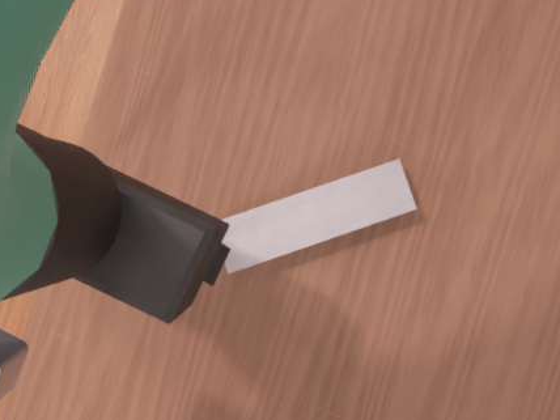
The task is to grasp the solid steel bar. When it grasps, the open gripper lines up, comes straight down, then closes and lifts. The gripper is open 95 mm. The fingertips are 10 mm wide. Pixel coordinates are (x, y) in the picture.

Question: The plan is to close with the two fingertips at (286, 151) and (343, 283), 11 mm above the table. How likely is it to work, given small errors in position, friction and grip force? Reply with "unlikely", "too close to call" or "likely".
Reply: likely
